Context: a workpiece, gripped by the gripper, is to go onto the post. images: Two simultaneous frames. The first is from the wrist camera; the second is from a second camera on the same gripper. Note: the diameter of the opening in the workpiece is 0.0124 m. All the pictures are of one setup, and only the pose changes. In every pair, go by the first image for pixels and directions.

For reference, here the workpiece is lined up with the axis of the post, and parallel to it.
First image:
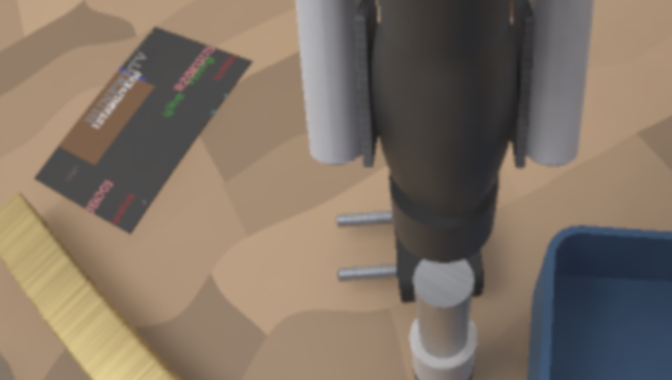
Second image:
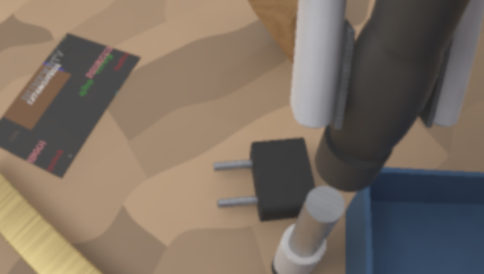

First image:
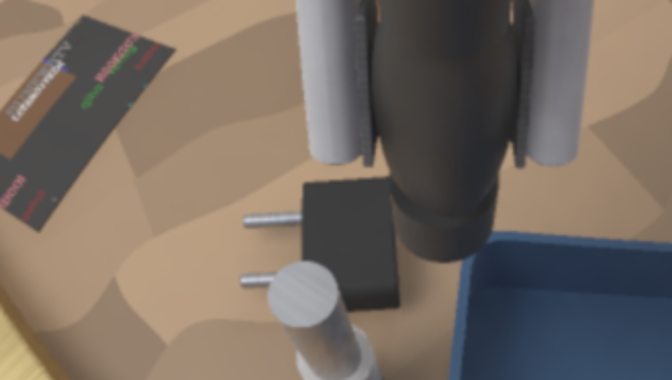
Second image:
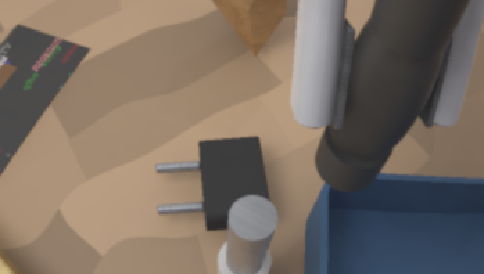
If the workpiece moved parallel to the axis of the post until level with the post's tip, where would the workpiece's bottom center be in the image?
x=443, y=233
